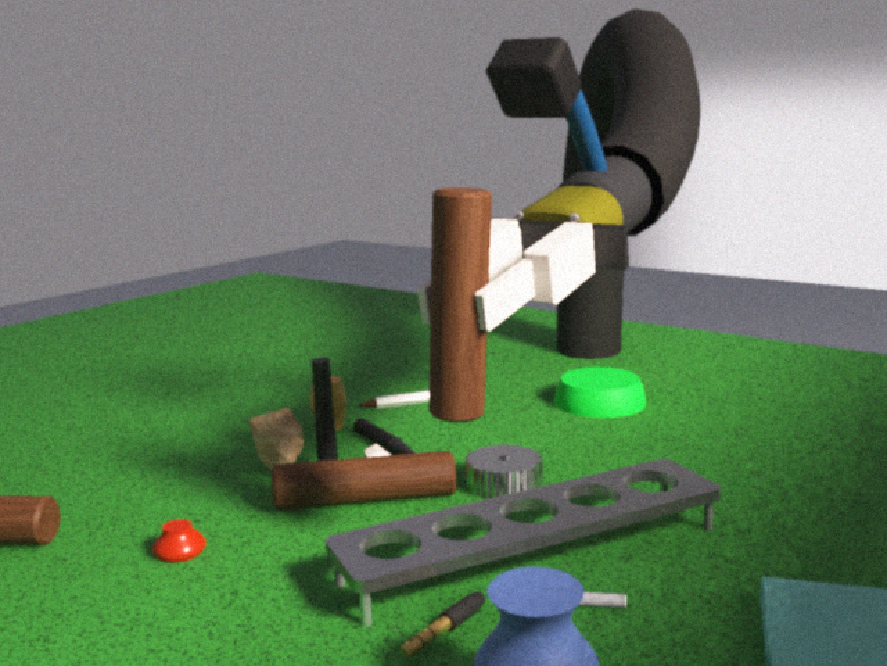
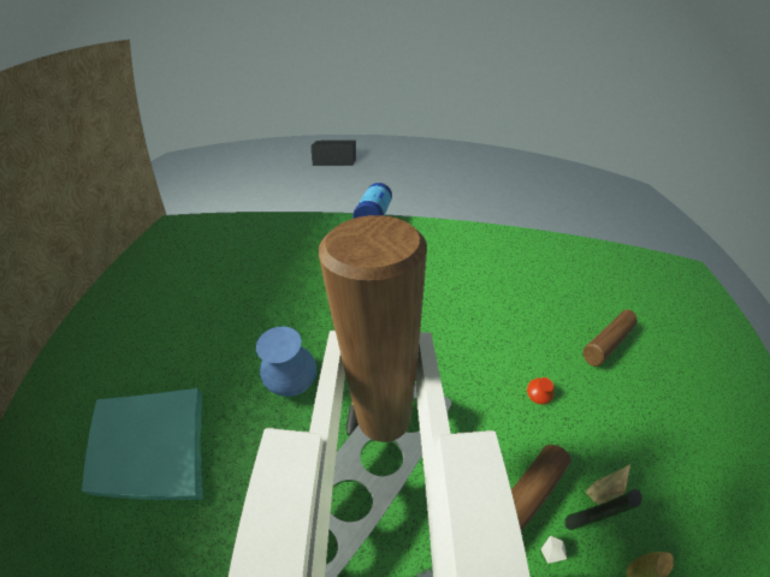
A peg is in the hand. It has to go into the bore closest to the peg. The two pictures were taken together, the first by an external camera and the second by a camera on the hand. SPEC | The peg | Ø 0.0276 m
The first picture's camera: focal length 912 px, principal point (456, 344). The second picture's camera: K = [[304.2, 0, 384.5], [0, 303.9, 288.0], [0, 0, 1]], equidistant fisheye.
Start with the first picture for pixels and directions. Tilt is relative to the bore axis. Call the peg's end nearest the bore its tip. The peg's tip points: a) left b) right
a
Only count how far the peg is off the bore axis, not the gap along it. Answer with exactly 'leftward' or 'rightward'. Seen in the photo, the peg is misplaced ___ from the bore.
leftward
